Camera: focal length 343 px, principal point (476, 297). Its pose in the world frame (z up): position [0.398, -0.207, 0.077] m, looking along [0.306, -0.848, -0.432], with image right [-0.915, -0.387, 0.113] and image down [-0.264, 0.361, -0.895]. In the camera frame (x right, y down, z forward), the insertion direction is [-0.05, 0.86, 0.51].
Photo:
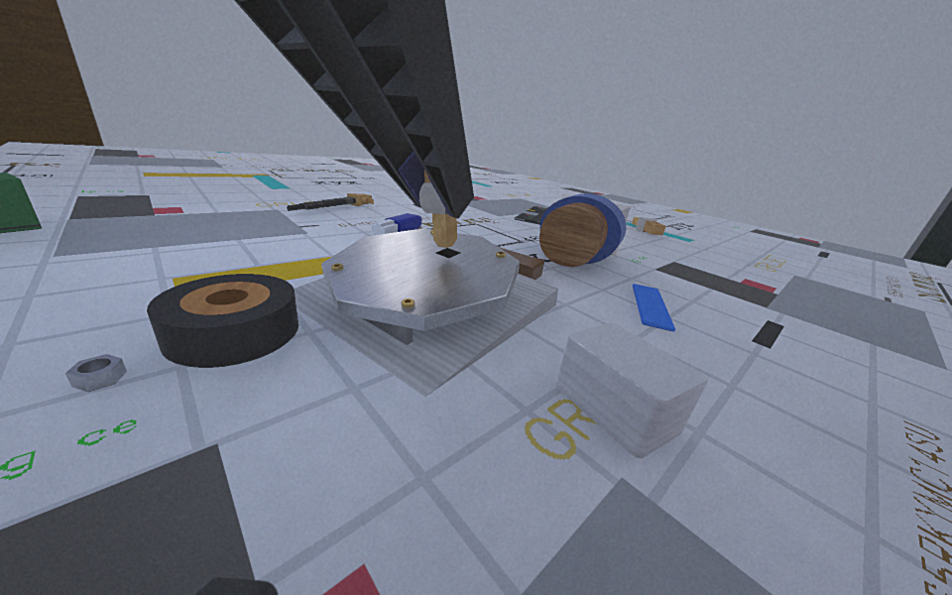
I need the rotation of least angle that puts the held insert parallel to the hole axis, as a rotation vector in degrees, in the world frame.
[-10, -7, 1]
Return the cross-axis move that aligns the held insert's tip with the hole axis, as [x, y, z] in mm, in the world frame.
[0.3, -3.4, 0.4]
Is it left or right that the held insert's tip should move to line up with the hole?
Right
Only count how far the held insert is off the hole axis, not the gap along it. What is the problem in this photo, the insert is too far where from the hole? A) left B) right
A
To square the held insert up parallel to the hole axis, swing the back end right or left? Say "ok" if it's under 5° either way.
ok
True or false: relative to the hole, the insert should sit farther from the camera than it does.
True
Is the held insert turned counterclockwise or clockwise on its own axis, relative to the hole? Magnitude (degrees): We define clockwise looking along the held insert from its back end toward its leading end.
Hard to tell from this view: probably between 16° clockwise and 12° counterclockwise. I'd look again from closer, or from another side.
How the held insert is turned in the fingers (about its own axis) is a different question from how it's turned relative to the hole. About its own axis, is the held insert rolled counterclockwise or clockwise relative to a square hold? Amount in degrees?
Hard to tell from this view: probably between 7° clockwise and 22° counterclockwise. I'd look again from closer, or from another side.
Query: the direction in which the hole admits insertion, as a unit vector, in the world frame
[-0.03, -0.11, -0.99]
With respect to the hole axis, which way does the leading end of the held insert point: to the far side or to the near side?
Near side
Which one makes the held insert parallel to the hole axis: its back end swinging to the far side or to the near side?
Near side
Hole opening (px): (448, 252)
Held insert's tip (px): (445, 246)
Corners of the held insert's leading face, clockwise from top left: (438, 246), (444, 245), (452, 246), (446, 247)
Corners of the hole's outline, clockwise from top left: (435, 252), (447, 248), (460, 252), (448, 258)
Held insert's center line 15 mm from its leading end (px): (444, 213)
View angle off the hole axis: 66°
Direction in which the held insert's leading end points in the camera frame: [0.00, 0.94, 0.33]
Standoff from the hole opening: 4.6 mm
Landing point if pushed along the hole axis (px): (445, 255)
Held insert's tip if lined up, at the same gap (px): (448, 244)
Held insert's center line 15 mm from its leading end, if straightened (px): (445, 215)
